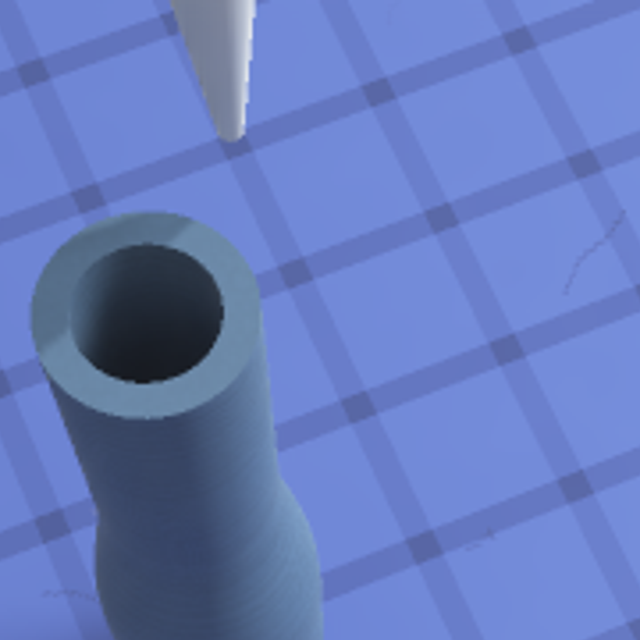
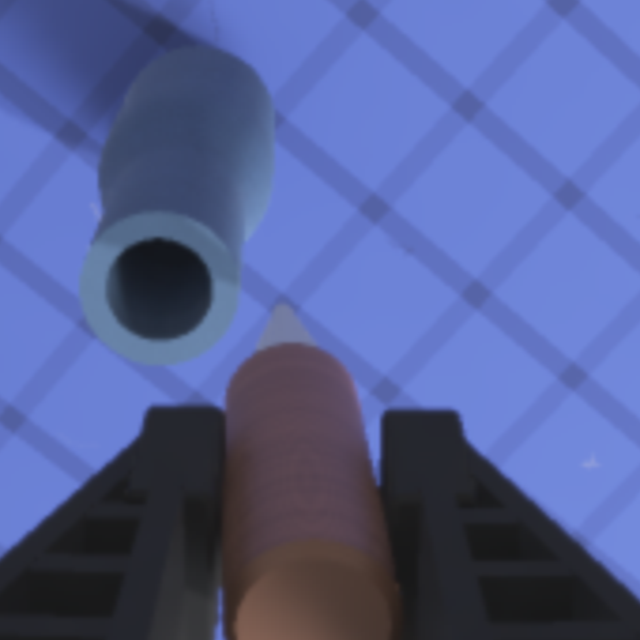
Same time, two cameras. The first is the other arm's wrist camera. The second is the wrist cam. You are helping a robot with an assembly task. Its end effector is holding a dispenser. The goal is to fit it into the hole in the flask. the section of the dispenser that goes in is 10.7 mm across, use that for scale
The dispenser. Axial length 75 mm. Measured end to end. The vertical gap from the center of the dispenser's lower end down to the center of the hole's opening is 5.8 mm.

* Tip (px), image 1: (230, 130)
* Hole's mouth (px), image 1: (145, 313)
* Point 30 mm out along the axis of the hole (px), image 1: (79, 36)
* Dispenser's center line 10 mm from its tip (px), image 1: (217, 30)
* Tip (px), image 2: (282, 313)
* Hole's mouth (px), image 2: (159, 289)
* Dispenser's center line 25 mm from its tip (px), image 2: (289, 388)
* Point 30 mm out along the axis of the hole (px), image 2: (137, 385)
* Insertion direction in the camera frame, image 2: [-0.08, -0.34, 0.94]
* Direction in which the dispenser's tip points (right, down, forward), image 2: [-0.10, -0.31, 0.95]
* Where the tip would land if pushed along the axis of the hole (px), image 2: (282, 296)
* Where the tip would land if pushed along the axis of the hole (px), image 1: (236, 178)
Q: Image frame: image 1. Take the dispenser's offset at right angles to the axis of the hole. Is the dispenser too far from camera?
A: Yes
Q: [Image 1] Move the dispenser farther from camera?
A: No
